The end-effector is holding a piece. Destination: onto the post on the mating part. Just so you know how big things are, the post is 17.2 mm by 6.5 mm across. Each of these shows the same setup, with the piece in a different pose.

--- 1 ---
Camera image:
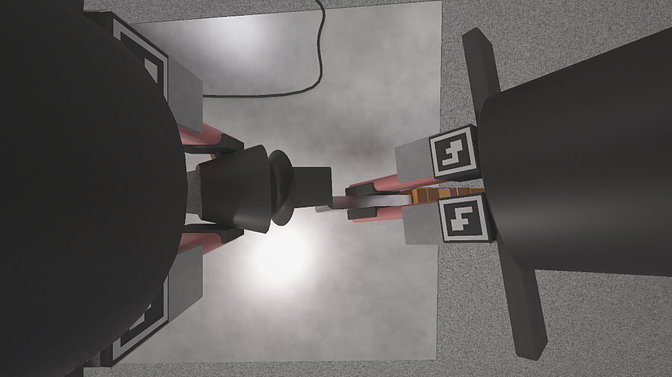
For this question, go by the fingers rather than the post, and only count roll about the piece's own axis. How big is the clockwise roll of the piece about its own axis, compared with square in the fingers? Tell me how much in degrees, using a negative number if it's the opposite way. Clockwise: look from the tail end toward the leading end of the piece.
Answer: 0

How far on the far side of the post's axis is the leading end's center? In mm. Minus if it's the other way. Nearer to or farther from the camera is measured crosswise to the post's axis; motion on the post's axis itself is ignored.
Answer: 1.5

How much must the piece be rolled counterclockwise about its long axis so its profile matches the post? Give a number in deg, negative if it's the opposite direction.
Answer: 9

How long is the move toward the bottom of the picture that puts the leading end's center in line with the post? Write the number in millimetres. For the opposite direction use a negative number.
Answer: 9.6
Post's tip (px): (321, 205)
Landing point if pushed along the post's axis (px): (319, 186)
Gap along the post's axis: 0.8 mm

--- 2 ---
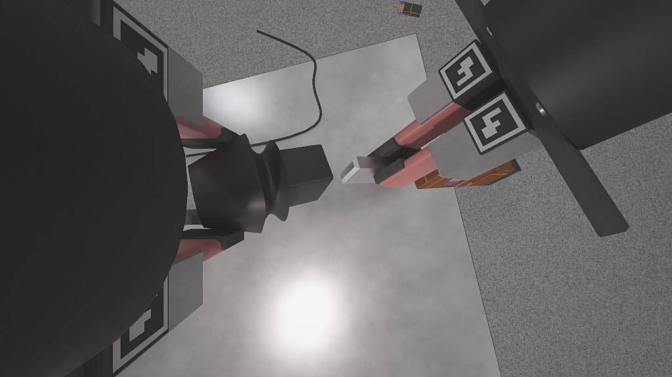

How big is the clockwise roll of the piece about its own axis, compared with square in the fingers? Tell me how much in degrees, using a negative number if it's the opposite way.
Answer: -23

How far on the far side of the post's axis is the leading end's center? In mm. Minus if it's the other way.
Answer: 3.3

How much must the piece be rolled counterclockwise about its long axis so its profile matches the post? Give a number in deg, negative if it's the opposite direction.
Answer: 1

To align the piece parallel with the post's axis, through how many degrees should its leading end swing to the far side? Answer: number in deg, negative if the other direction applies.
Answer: 4

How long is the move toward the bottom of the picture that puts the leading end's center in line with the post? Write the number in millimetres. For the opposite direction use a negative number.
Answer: -1.5
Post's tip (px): (346, 170)
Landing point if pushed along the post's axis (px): (343, 173)
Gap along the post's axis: 13.8 mm

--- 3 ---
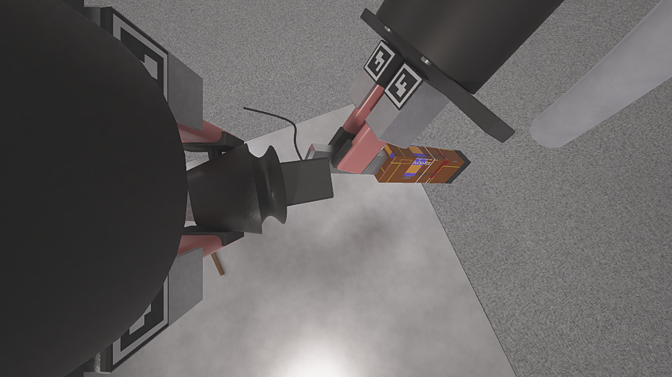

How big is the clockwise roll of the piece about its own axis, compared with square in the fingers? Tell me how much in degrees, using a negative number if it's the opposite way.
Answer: 1

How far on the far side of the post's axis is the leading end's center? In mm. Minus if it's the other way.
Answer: -30.4

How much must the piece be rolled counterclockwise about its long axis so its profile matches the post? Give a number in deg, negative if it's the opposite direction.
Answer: 42

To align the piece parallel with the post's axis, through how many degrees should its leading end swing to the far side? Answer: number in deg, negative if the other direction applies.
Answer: 9

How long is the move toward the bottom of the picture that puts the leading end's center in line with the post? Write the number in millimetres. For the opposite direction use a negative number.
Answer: -10.2
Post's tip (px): (306, 158)
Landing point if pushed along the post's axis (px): (331, 178)
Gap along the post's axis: 5.7 mm

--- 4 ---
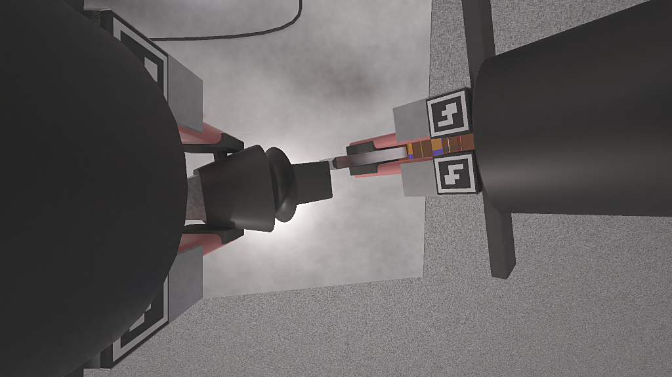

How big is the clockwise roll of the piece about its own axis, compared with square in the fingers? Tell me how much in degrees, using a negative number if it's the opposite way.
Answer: 2

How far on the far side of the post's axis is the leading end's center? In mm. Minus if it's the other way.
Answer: -4.7

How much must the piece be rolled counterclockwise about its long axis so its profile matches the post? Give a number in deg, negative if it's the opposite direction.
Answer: 3

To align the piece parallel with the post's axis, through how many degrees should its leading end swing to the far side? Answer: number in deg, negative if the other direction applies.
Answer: 0

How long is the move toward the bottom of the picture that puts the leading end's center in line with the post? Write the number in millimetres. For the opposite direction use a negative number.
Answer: -6.6
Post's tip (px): (325, 164)
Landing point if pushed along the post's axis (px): (332, 176)
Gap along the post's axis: 9.9 mm

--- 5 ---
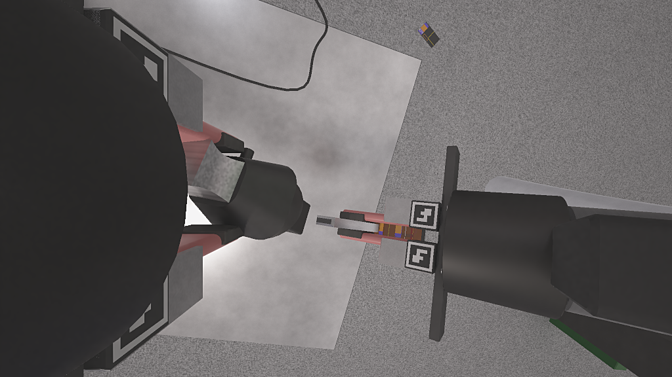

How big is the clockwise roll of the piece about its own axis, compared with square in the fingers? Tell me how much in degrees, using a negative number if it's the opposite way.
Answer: 7

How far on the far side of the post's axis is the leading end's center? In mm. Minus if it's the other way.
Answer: -1.7

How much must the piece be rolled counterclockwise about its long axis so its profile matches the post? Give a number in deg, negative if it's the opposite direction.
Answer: 0

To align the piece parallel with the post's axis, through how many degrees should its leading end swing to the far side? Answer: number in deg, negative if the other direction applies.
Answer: -19

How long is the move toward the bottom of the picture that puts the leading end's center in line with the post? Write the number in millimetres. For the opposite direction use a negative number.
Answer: -0.1
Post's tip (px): (323, 220)
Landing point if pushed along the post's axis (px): (325, 221)
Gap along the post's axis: 33.7 mm

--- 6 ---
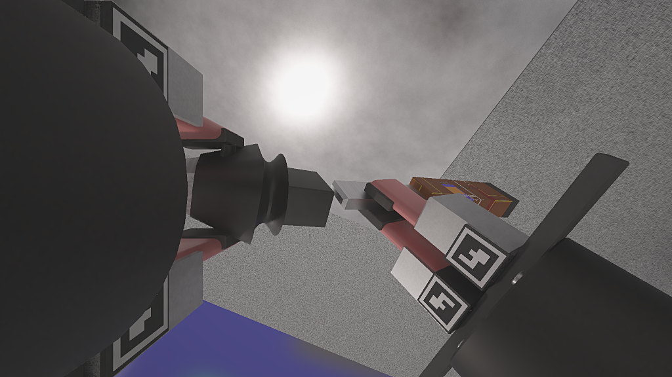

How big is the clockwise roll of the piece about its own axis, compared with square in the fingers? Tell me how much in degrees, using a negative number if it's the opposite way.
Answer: 22

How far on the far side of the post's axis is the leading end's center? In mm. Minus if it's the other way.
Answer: 1.5

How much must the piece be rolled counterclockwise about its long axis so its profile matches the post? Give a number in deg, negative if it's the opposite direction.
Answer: -9

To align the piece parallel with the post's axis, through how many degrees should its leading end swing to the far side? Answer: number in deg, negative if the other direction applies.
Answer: 4

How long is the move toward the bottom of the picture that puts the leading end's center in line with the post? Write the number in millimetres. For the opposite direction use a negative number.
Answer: -1.9
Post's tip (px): (336, 194)
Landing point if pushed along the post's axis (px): (334, 198)
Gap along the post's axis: 7.9 mm

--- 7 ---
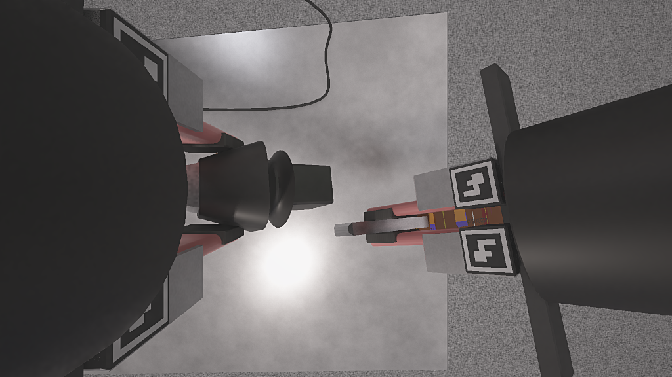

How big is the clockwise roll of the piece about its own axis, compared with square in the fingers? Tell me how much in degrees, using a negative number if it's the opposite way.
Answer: -10

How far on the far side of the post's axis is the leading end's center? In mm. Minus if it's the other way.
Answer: 1.3

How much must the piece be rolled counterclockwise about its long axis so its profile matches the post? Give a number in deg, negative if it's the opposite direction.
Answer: 0

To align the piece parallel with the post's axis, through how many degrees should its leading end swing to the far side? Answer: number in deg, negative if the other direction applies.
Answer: 0

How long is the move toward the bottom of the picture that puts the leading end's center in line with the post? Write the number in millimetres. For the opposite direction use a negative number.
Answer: 21.3
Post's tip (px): (341, 230)
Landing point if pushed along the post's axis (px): (337, 189)
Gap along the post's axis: 11.1 mm

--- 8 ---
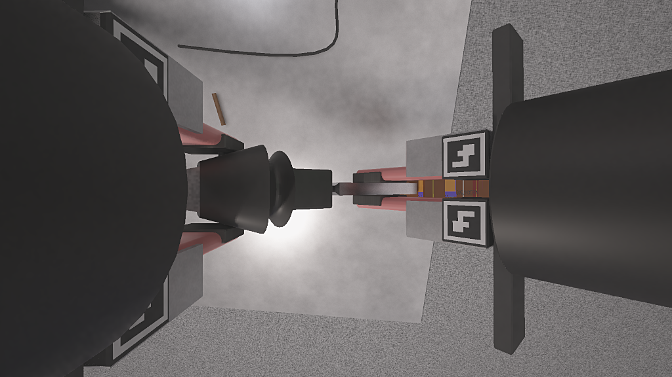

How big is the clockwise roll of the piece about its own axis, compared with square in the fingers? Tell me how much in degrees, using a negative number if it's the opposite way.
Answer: 0

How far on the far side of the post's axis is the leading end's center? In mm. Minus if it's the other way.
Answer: 0.0

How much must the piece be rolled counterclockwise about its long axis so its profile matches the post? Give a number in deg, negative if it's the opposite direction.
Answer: 0

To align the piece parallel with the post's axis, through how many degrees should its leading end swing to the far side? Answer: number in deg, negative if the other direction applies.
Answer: 0

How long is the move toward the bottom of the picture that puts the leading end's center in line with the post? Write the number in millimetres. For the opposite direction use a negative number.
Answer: 0.0
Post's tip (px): (328, 188)
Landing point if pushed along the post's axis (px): (328, 188)
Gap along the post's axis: 5.6 mm
